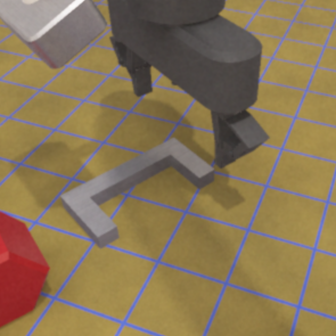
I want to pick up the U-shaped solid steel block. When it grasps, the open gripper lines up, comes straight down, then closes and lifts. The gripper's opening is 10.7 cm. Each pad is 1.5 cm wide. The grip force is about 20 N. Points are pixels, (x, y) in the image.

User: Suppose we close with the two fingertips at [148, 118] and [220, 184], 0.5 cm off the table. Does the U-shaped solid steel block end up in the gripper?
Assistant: No
